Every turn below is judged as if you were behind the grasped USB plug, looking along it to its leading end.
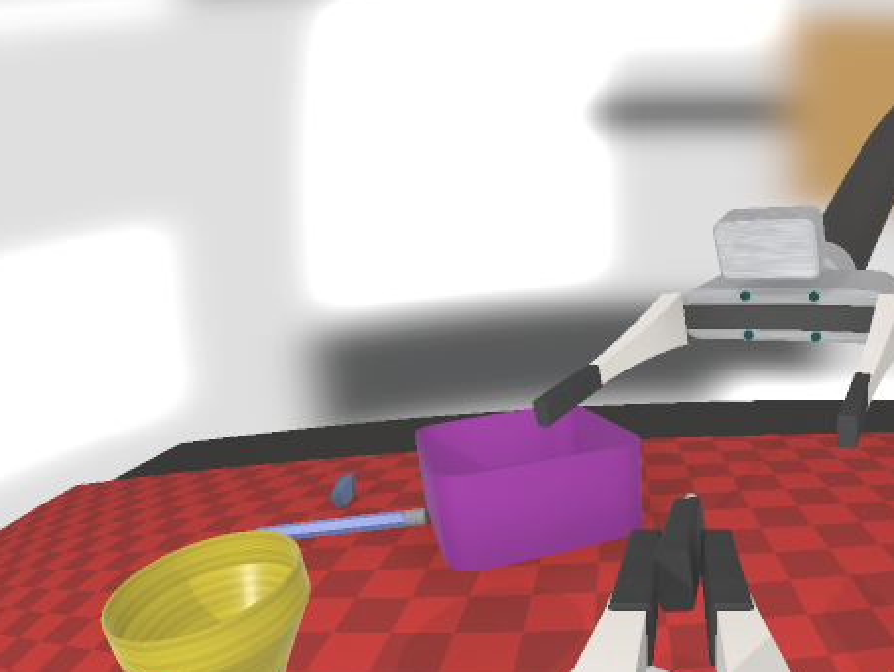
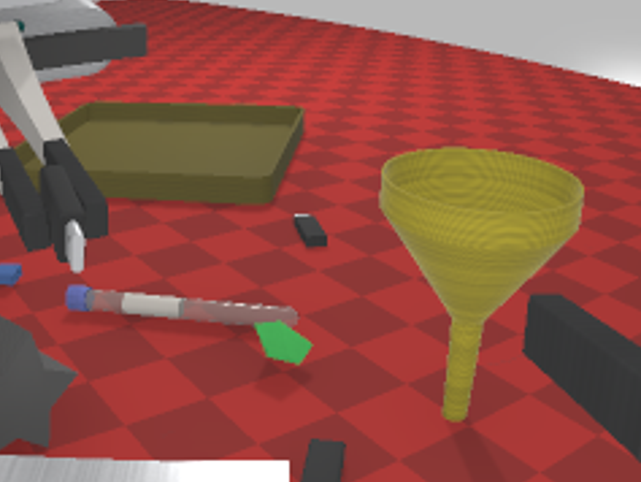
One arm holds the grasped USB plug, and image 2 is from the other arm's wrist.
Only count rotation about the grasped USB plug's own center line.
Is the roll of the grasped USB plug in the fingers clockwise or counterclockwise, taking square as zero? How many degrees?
7° counterclockwise
